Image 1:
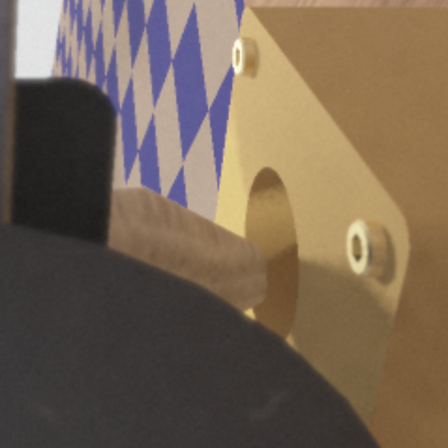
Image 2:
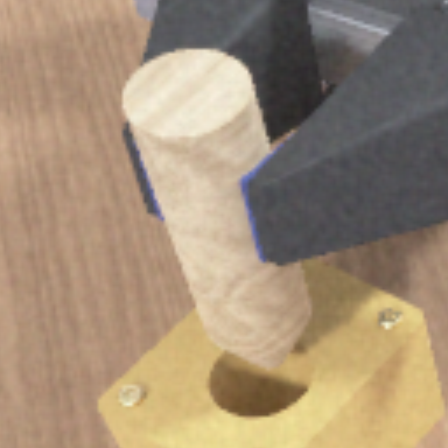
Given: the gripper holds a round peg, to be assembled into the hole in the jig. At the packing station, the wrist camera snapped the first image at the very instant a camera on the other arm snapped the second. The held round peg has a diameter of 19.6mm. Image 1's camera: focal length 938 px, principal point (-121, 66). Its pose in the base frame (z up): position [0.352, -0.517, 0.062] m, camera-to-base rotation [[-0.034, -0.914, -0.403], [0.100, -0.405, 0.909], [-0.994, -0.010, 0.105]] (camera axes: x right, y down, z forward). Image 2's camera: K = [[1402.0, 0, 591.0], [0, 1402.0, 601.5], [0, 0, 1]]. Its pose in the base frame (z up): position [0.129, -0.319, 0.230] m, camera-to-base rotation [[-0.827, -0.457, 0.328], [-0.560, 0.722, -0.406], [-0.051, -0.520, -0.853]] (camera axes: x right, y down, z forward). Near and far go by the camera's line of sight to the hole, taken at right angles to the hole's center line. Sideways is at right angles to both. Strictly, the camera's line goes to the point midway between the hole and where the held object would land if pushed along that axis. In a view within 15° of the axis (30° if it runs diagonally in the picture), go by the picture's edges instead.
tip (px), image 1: (258, 272)
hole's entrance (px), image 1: (269, 255)
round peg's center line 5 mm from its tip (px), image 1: (212, 273)
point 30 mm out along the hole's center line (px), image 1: (5, 247)
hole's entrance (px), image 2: (261, 376)
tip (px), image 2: (270, 355)
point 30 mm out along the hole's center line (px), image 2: (217, 261)
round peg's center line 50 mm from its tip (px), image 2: (205, 149)
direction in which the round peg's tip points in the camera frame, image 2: [0.01, 0.50, 0.87]
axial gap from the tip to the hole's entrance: 2 mm
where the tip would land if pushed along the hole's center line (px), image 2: (273, 363)
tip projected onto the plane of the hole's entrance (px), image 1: (278, 273)

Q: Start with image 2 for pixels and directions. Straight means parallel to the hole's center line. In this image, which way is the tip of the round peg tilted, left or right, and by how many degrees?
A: Left, 2 degrees

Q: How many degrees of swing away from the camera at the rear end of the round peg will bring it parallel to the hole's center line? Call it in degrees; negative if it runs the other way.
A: 2

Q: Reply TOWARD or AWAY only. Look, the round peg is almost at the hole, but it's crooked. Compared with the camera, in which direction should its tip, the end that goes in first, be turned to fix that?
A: TOWARD

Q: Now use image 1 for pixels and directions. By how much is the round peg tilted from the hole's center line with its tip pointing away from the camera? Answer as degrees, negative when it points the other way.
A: -1
